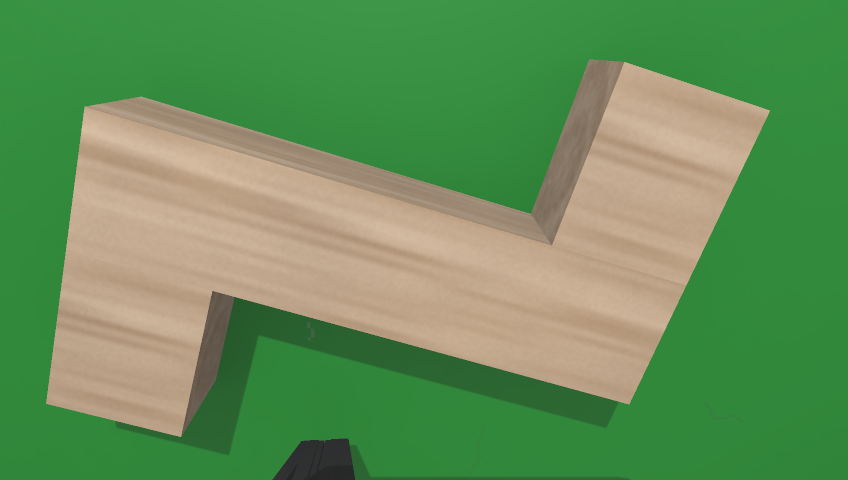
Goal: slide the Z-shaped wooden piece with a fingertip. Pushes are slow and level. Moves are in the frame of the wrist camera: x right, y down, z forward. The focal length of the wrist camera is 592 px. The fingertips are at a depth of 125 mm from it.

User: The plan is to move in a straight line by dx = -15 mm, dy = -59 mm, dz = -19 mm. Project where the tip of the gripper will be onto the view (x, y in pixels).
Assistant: (227, 162)

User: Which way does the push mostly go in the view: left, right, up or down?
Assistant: up

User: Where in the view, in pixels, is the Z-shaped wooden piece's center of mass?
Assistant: (383, 249)

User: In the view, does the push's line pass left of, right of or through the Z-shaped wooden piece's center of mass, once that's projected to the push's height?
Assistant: Left of it

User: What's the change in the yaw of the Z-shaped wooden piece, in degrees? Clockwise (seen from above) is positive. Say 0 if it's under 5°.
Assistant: 23
